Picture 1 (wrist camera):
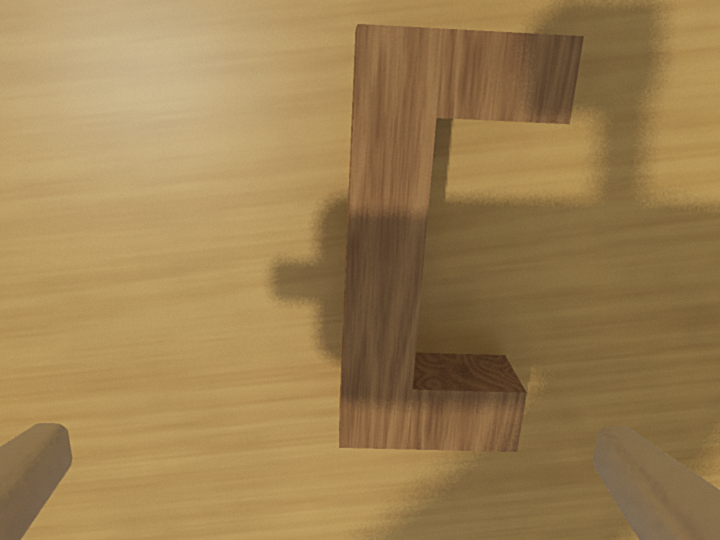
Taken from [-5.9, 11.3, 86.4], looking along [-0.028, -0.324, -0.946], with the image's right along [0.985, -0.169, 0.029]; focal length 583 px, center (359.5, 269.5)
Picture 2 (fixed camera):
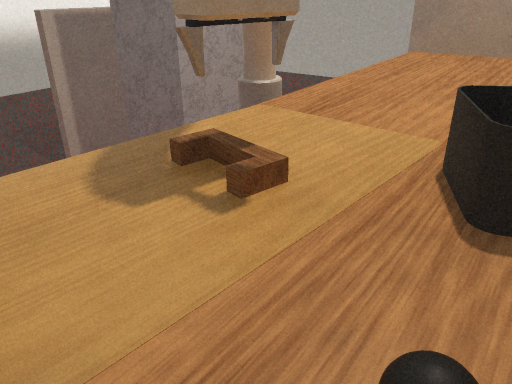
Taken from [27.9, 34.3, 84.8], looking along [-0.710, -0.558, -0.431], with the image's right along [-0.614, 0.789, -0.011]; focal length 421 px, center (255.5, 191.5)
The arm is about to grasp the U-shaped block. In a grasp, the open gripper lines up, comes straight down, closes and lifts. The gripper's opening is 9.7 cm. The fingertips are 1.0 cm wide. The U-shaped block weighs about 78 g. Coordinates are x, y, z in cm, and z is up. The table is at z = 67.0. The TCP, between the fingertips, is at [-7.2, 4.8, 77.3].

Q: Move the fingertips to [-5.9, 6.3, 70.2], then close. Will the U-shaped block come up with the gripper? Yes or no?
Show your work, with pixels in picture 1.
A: Open fingertips: [206, 245] and [538, 250]
Their height above the table: 3.2 cm
Way in: clear.
Between the pads: nothing. They close 0.5 cm short of it.
Answer: No
